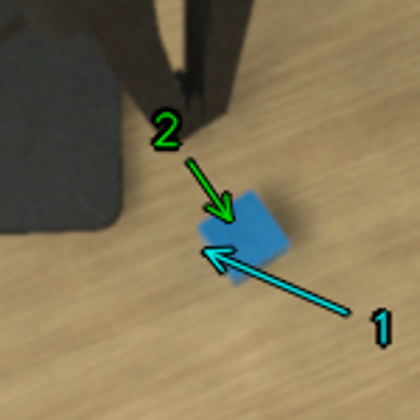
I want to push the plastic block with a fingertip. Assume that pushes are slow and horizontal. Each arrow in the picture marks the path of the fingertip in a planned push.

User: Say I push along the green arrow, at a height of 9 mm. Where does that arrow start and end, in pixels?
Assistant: From [189, 162] to [229, 219]

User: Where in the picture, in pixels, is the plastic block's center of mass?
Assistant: [243, 239]

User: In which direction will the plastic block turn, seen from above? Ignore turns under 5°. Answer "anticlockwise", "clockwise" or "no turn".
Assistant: no turn
